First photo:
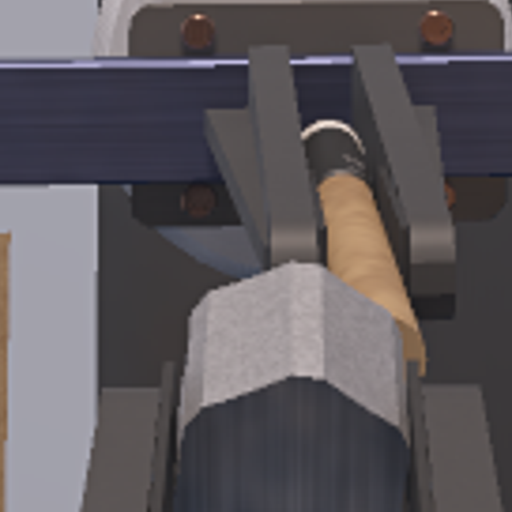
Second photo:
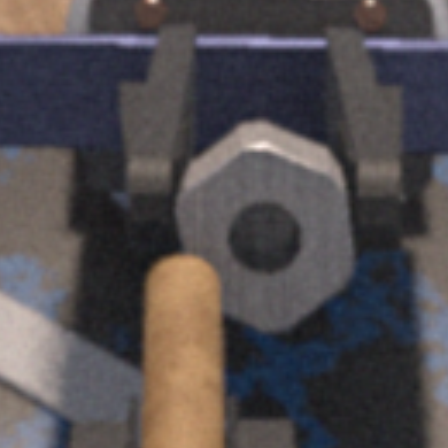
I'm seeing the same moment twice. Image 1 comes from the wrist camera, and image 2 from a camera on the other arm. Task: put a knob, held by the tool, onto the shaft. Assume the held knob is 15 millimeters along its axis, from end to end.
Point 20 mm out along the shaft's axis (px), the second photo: [184, 181]
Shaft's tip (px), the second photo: [183, 288]
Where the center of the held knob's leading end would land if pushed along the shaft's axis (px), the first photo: [288, 338]
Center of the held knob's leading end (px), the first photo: [291, 359]

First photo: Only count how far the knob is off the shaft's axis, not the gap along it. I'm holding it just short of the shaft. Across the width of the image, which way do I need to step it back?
To the right.

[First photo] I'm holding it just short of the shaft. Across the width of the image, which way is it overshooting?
To the left.
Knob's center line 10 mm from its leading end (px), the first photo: [291, 441]
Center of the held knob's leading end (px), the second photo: [265, 238]
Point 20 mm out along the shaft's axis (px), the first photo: [406, 439]

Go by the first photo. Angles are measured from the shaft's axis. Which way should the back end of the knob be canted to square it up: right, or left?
It should be canted right.

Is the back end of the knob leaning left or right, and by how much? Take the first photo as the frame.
Left, 6°
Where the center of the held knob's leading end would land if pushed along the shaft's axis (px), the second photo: [267, 271]
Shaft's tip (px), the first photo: [384, 359]

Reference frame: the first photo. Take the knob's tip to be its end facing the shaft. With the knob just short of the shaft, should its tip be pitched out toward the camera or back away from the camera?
Back away from the camera

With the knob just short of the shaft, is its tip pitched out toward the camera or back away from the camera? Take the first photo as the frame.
Out toward the camera
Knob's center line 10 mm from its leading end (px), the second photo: [264, 218]

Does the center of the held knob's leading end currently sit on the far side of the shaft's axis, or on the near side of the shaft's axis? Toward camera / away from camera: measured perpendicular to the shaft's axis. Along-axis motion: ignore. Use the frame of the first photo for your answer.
Near side

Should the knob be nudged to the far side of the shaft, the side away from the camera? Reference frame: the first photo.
Yes
